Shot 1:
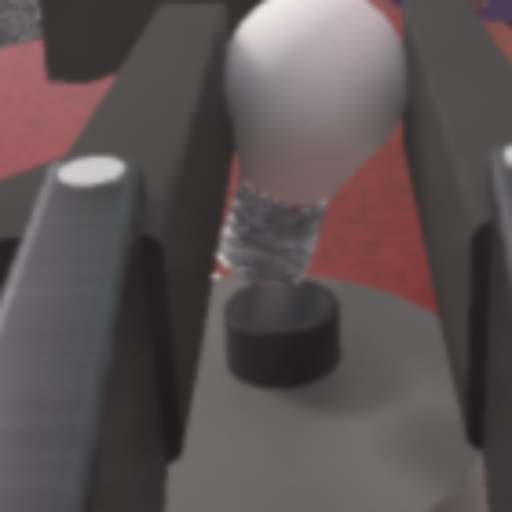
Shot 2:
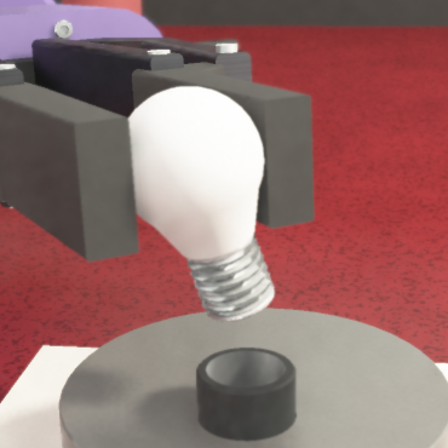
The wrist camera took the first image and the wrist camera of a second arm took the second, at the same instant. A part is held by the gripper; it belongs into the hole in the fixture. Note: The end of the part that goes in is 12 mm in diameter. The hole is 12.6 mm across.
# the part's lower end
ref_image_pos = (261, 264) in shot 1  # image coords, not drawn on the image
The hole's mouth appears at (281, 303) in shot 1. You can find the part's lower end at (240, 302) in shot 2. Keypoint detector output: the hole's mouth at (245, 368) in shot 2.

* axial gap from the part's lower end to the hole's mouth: 8.8 mm
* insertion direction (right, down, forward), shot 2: [0.03, 0.95, 0.31]
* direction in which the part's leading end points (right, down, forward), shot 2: [0.31, 0.86, 0.40]
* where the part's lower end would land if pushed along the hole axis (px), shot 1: (264, 325)
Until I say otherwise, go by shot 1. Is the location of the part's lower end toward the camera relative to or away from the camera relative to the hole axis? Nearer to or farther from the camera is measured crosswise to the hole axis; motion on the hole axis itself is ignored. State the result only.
toward
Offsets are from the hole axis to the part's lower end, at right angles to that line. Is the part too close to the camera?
Yes.
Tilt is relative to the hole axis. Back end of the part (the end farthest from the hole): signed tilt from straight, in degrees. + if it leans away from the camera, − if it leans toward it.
-2.5°
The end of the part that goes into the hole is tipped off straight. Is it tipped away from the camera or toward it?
away
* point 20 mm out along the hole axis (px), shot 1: (274, 166)
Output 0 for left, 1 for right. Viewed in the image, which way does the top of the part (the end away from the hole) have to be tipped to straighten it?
0
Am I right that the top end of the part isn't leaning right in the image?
No
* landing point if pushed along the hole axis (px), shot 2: (241, 352)
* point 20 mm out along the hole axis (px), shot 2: (243, 250)
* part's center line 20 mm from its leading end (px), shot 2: (201, 194)
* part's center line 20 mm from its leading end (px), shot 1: (303, 123)
